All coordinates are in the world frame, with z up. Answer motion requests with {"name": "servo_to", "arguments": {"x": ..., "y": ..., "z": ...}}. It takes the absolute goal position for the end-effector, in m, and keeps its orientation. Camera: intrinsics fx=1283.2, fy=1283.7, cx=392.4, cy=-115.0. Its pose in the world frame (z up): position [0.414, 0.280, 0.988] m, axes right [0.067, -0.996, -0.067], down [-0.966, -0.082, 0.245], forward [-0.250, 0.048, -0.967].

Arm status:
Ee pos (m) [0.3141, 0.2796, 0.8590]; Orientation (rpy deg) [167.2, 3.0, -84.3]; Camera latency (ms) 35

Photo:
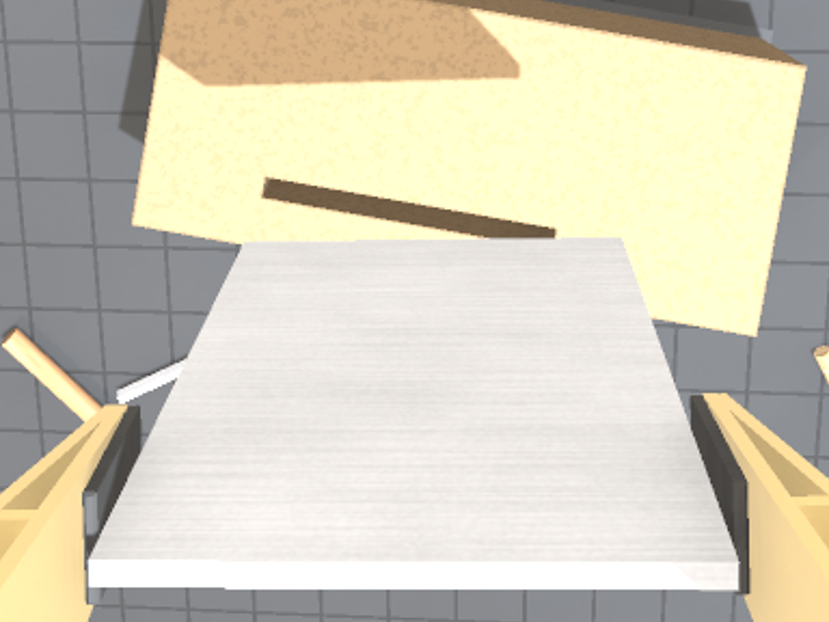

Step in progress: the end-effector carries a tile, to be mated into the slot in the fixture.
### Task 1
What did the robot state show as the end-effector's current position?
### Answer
[0.3141, 0.2796, 0.8590]

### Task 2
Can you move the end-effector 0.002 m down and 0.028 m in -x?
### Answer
{"name": "servo_to", "arguments": {"x": 0.2861, "y": 0.2796, "z": 0.8570}}
